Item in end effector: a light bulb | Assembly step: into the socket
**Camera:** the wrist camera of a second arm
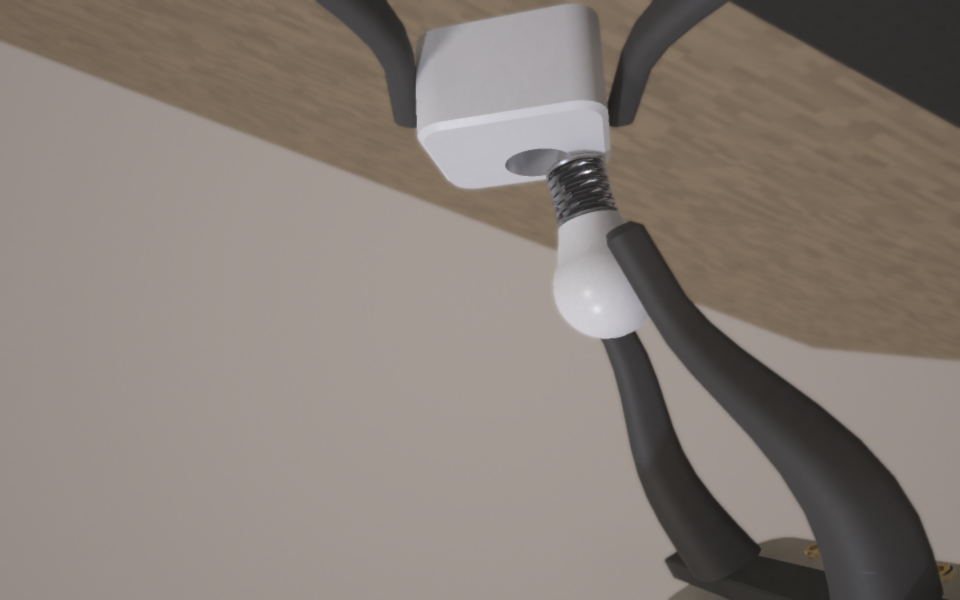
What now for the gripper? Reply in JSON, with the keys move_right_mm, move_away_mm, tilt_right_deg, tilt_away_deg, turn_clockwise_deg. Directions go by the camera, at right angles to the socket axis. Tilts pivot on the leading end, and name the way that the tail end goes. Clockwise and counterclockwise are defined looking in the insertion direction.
{"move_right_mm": -8.0, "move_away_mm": -1.5, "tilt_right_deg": -9, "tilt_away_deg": 1, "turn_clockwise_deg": 0}
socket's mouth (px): (538, 163)
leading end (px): (574, 166)
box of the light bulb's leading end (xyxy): [545, 151, 603, 180]
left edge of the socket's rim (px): (505, 166)
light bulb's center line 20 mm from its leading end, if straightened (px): (581, 251)
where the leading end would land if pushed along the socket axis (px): (574, 161)
